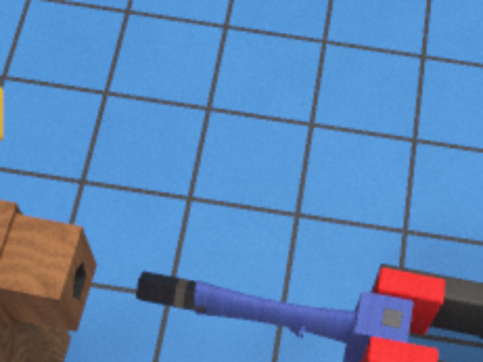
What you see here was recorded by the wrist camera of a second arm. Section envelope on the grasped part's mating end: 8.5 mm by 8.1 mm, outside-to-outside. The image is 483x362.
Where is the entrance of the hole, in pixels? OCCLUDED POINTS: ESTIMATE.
(79, 281)
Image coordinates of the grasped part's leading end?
(139, 286)
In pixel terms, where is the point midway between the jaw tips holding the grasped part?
(367, 329)
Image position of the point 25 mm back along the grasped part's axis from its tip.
(227, 303)
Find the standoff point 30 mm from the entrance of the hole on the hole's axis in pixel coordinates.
(188, 302)
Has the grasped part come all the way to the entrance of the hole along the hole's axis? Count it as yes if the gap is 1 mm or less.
No
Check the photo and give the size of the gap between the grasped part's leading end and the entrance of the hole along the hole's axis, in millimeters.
14.6
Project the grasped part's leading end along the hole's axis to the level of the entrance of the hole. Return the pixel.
(89, 276)
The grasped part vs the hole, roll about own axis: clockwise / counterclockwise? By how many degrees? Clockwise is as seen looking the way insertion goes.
Hard to tell from this view: somewhere between 8° clockwise and 24° counterclockwise. A closer look or another angle would help.
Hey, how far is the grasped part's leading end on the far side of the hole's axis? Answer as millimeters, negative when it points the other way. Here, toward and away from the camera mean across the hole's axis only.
8.1
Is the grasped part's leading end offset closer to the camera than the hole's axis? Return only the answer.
No
